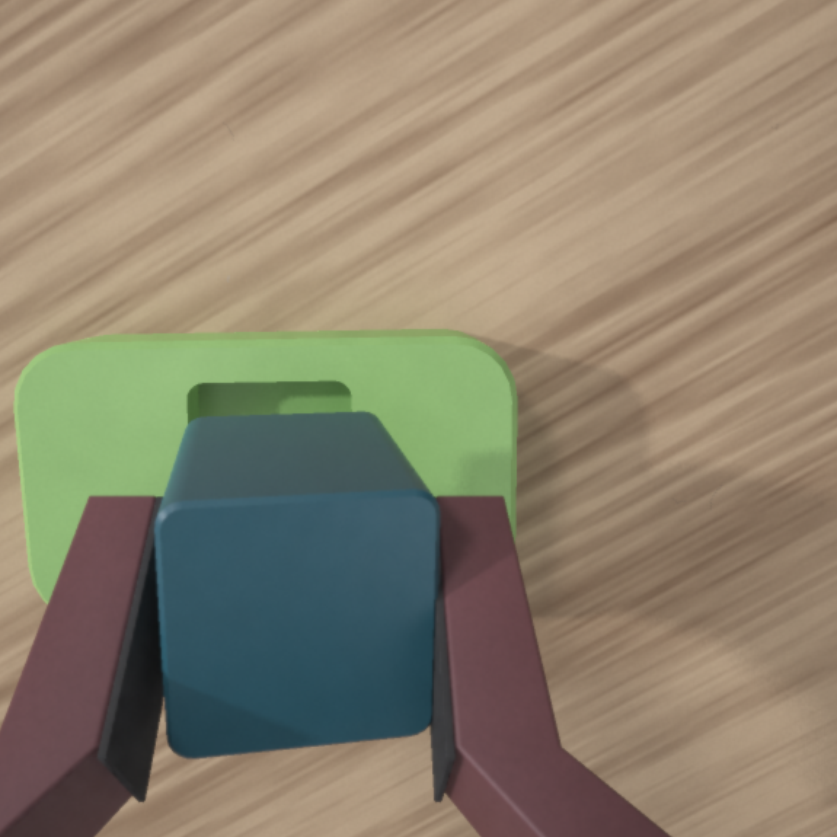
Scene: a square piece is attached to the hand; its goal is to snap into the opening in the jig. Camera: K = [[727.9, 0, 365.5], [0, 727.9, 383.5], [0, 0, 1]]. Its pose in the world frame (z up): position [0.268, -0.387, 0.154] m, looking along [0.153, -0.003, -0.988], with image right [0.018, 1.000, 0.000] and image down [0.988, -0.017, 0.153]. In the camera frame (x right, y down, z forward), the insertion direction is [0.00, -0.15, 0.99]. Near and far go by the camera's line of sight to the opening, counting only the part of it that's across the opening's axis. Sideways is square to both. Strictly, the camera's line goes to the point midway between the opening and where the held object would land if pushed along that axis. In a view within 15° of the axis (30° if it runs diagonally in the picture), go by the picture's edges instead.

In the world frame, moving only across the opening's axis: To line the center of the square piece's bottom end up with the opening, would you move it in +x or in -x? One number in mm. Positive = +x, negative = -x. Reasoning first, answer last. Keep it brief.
Move right ≈ -5.3 mm, along [0.40, 0.91, 0.00]
Move away from the camera ≈ 1.1 mm, along [0.91, -0.40, 0.00]
x: -5.3 × 0.4 + 1.1 × 0.91 = -1.1 mm
Answer: -1.1
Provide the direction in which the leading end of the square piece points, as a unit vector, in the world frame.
[-0.05, -0.16, -0.99]
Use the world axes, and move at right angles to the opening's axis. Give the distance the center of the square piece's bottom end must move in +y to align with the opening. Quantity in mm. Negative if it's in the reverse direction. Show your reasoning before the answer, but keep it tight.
Move right ≈ -5.3 mm, along [0.40, 0.91, 0.00]
Move away from the camera ≈ 1.1 mm, along [0.91, -0.40, 0.00]
y: -5.3 × 0.91 + 1.1 × -0.4 = -5.3 mm
Answer: -5.3
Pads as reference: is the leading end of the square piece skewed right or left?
Left
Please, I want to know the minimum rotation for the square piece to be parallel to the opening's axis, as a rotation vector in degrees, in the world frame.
[9, -3, 0]
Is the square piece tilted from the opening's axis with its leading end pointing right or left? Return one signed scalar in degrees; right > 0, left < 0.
-9
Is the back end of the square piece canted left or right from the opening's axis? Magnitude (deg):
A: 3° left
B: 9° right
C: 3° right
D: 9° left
B
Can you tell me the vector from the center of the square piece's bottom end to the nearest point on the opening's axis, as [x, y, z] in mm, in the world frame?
[-1.1, -5.3, 0.0]
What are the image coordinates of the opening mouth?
(271, 462)
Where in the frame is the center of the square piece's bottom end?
(286, 506)
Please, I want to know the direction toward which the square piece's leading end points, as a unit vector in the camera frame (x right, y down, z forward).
[-0.16, -0.20, 0.97]
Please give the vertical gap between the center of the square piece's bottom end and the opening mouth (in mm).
23.2 mm
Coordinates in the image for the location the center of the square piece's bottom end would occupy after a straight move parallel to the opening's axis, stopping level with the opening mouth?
(299, 467)
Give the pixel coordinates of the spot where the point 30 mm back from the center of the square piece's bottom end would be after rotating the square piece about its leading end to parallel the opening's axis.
(259, 586)
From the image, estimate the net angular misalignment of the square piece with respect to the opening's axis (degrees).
9°
